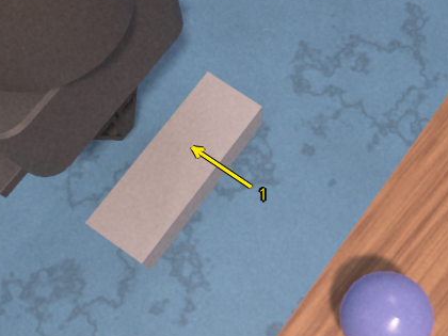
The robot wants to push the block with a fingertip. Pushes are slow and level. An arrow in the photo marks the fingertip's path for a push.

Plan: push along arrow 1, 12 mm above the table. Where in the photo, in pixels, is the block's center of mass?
[179, 170]

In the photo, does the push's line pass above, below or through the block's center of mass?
Above it

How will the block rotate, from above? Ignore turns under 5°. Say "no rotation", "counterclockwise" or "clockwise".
counterclockwise
